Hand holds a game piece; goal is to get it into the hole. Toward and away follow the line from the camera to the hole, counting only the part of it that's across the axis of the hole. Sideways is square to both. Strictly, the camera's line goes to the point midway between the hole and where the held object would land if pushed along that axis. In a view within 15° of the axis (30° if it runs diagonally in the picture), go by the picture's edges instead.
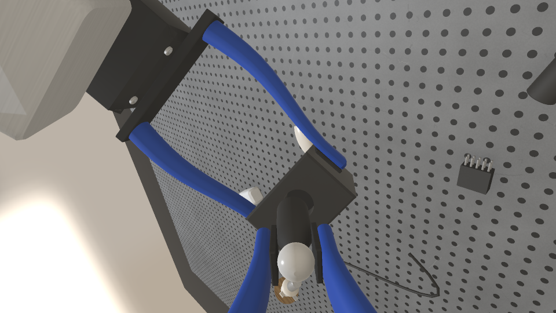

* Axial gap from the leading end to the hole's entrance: 19.0 mm
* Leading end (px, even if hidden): [292, 210]
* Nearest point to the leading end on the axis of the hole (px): [292, 215]

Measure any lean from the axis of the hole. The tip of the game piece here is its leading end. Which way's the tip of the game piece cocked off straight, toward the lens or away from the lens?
Toward

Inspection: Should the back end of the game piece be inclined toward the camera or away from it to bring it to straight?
The back end should be inclined 3.9° toward the camera.
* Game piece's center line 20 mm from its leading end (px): [294, 232]
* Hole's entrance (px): [298, 204]
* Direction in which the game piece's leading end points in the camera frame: [0.01, -0.29, 0.96]
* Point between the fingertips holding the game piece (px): [294, 238]

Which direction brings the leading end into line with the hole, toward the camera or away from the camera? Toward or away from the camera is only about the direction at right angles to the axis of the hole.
Away

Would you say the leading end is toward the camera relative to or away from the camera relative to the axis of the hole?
Toward
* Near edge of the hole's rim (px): [304, 191]
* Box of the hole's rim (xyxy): [282, 189, 313, 219]
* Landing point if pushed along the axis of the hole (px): [297, 199]
